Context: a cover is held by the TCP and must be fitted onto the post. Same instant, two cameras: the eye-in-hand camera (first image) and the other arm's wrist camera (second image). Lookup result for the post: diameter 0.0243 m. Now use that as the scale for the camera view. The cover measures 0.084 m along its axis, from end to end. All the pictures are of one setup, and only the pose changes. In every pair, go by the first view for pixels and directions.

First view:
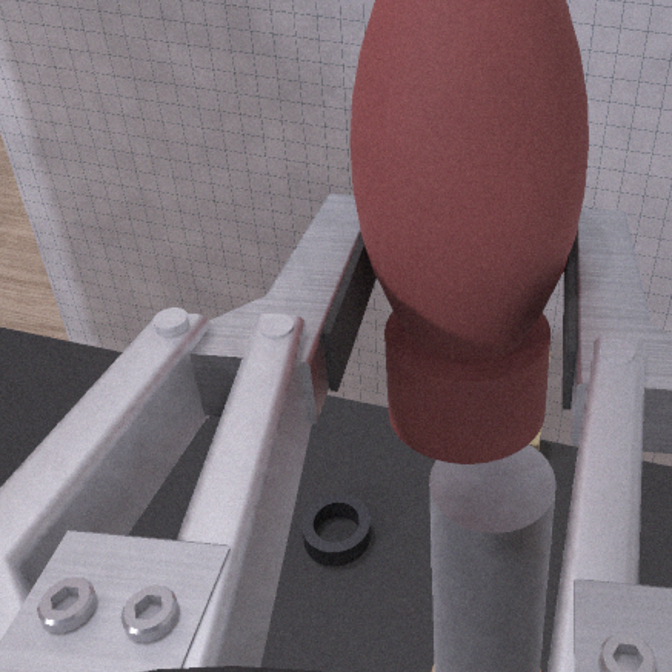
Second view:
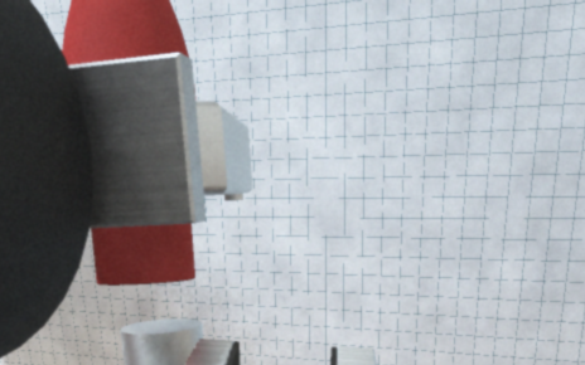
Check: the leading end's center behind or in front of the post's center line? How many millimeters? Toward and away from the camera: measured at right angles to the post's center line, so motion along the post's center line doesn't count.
5.8 mm behind
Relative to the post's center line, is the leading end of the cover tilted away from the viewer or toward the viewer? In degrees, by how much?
2 degrees toward
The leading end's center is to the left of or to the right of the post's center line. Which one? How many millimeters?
5.1 mm left
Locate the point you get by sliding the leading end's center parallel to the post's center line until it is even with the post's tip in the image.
[466, 457]
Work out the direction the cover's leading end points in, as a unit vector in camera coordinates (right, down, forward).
[-0.01, 0.88, 0.48]
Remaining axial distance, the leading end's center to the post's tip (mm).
13.1 mm

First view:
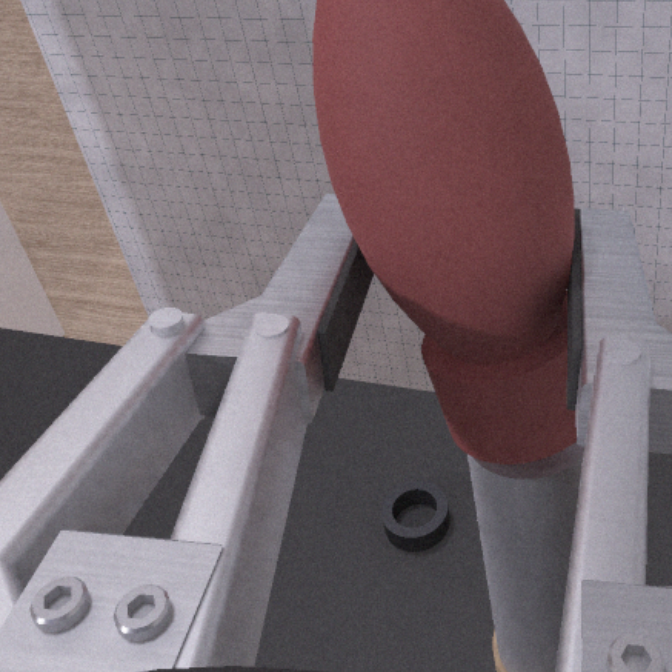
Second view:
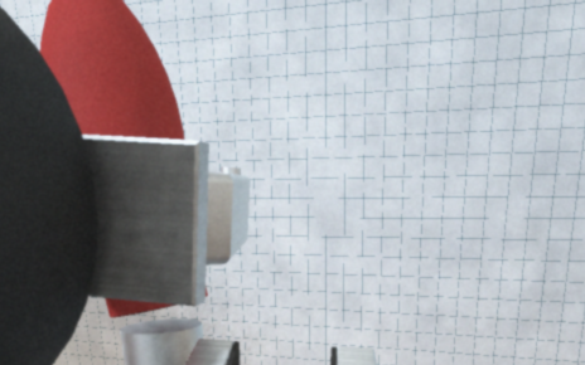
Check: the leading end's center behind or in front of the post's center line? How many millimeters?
0.1 mm behind
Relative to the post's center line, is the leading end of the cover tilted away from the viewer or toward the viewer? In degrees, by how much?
3 degrees toward
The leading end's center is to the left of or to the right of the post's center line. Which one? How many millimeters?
0.0 mm
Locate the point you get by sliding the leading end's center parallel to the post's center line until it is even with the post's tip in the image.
[527, 429]
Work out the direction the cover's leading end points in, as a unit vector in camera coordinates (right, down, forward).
[0.27, 0.85, 0.45]
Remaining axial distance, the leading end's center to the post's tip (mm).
6.0 mm

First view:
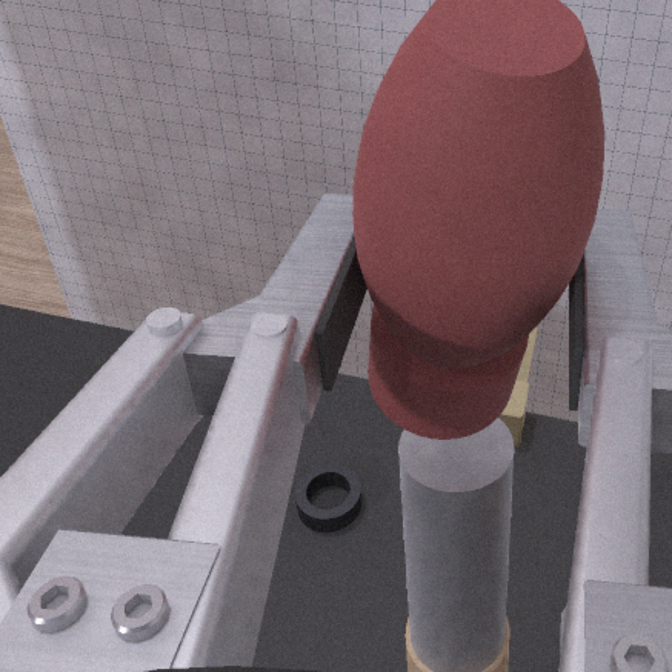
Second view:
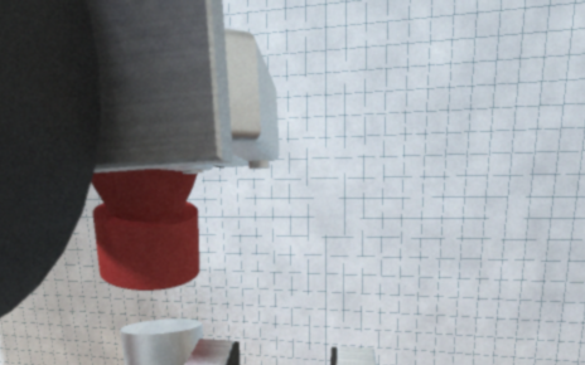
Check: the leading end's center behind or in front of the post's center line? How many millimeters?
4.5 mm behind
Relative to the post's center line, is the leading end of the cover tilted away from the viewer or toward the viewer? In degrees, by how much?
17 degrees away
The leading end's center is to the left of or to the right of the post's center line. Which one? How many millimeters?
2.9 mm left
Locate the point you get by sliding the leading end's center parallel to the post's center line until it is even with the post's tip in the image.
[442, 429]
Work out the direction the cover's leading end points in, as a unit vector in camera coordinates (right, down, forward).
[-0.12, 0.65, 0.75]
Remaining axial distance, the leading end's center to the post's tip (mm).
16.3 mm

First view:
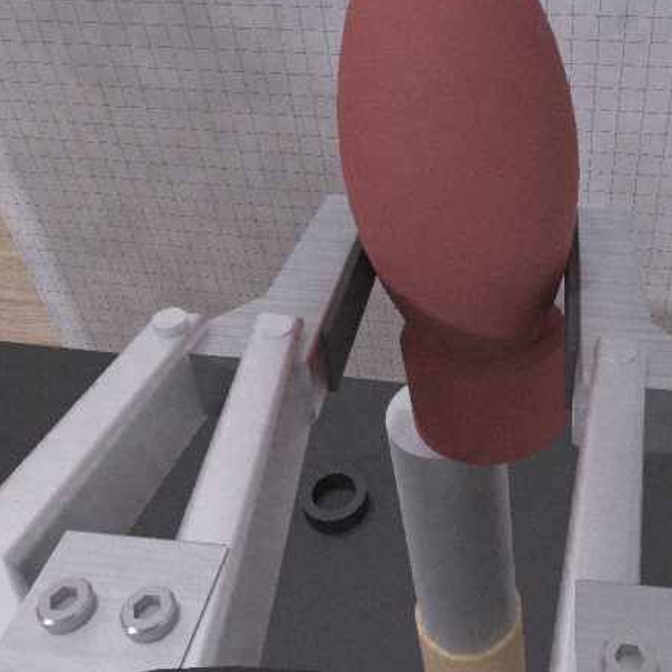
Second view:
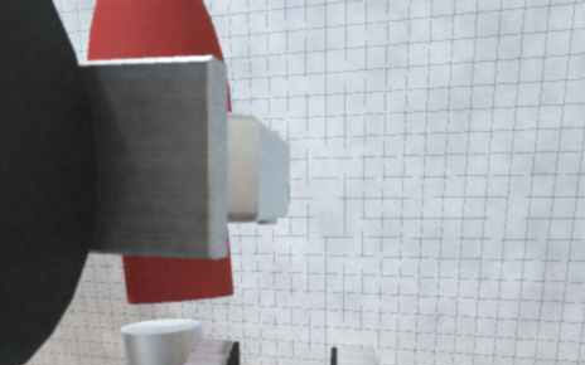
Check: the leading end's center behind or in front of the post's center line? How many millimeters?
9.6 mm in front
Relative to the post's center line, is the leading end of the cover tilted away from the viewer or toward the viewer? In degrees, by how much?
5 degrees toward
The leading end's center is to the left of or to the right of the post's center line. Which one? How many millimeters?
9.4 mm right
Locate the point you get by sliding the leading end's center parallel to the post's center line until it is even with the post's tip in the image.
[494, 443]
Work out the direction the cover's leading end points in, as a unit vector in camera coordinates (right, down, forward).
[0.11, 0.88, 0.47]
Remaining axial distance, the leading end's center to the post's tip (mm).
9.2 mm

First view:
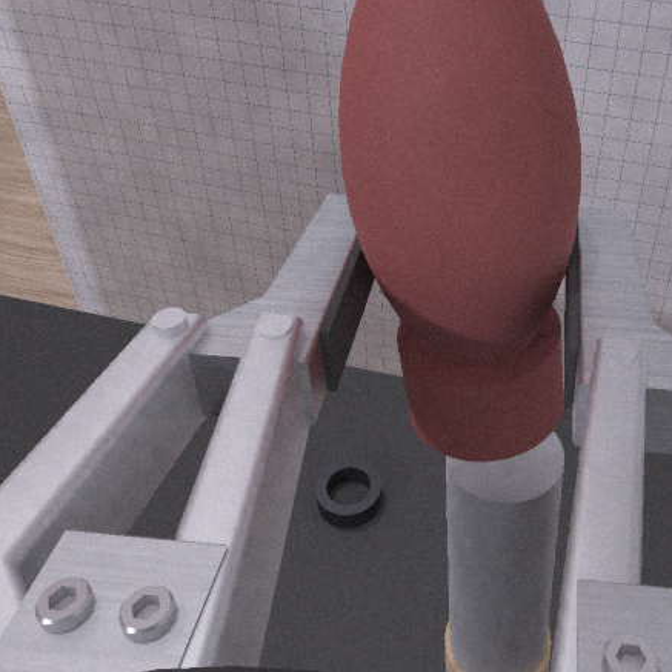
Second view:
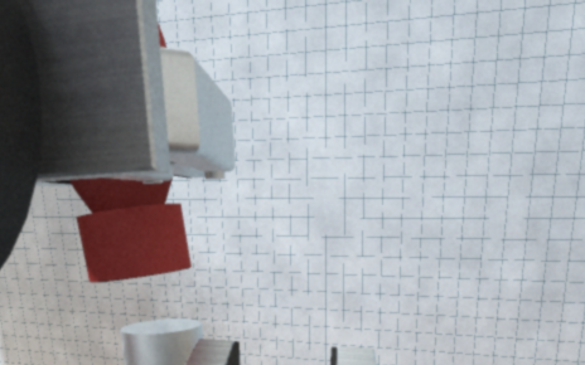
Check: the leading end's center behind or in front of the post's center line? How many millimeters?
1.3 mm in front
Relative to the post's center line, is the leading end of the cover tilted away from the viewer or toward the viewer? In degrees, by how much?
1 degree toward
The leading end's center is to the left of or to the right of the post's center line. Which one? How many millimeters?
4.1 mm left
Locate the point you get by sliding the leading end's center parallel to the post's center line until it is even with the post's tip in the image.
[484, 458]
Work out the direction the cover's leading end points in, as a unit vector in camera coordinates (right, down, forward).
[0.09, 0.84, 0.54]
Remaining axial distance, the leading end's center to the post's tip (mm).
15.7 mm
